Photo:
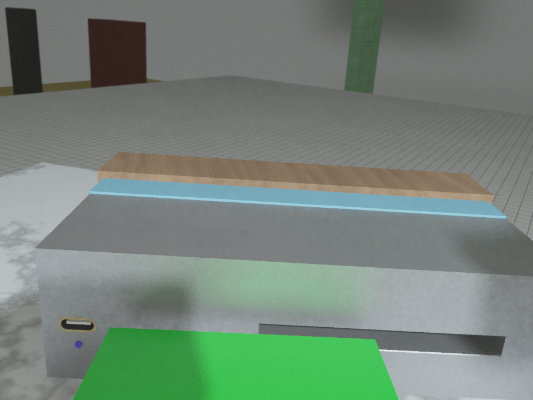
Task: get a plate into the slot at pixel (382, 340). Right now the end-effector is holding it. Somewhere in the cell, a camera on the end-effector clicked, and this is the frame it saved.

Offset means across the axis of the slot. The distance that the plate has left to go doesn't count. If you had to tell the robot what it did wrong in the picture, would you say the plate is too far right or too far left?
I'd say it's too far left.

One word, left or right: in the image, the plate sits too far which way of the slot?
left

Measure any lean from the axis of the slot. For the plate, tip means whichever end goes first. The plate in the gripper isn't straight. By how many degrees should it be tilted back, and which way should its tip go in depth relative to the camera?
2°, tip toward the camera

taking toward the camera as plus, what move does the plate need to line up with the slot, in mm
-11.0 mm

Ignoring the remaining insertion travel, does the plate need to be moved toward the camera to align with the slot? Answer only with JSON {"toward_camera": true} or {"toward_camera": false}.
{"toward_camera": false}

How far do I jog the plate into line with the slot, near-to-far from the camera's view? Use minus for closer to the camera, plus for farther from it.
+11.0 mm
